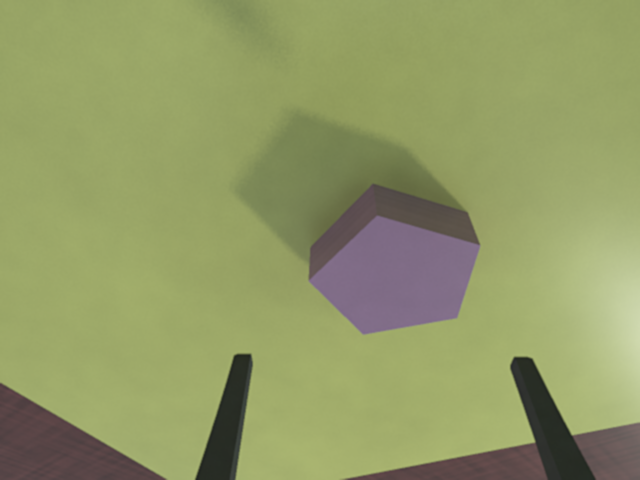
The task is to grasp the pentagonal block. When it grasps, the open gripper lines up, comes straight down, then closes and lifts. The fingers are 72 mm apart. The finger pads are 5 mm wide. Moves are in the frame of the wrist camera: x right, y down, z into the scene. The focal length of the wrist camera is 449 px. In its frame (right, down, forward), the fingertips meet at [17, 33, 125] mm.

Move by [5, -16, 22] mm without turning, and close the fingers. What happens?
The fingers miss it, and close on air.

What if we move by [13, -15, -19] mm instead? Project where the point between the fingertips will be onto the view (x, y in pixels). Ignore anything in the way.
[447, 319]
